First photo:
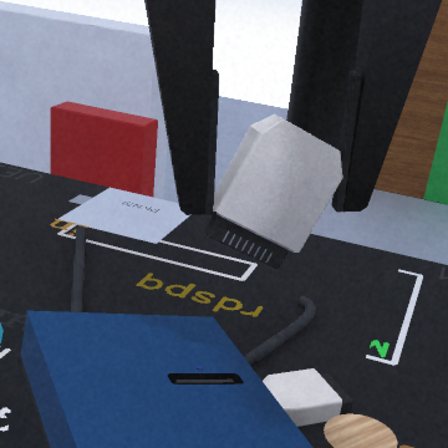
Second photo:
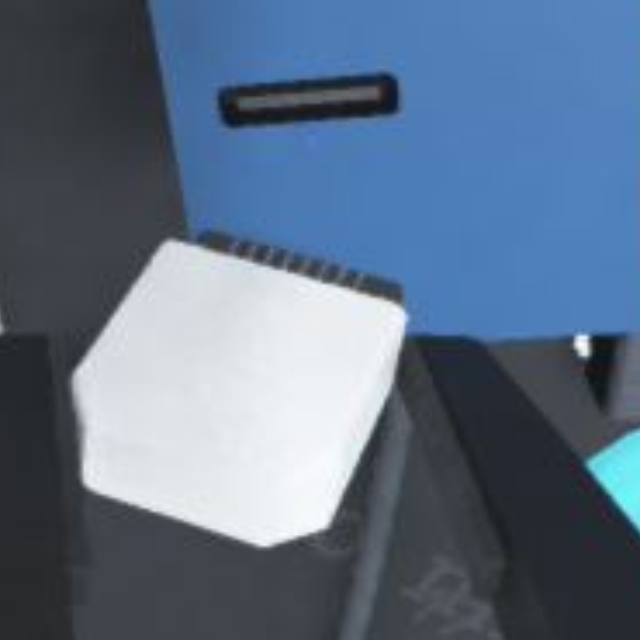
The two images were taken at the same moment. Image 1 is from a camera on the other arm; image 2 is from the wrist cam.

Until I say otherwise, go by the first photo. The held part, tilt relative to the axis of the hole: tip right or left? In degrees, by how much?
Left, 14°
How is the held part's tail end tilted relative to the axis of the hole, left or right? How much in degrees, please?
Right, 14°
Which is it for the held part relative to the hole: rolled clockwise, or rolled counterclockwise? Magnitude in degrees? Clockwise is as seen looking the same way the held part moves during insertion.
Clockwise, 13°
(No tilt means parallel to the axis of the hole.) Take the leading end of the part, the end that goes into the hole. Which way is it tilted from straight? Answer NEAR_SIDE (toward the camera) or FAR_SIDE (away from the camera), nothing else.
NEAR_SIDE
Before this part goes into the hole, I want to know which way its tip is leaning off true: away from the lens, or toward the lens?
Toward the lens
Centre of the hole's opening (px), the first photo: [206, 378]
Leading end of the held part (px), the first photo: [241, 250]
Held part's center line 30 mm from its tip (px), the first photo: [293, 158]
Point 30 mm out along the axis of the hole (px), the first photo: [228, 294]
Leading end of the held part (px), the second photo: [299, 274]
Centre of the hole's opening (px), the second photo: [308, 100]
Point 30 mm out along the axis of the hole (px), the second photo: [303, 210]
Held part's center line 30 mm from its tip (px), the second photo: [207, 438]
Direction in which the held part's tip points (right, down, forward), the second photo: [0.46, -0.60, 0.65]
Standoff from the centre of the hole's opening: 44.6 mm
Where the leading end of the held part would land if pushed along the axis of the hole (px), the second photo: [307, 99]
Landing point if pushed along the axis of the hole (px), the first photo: [206, 379]
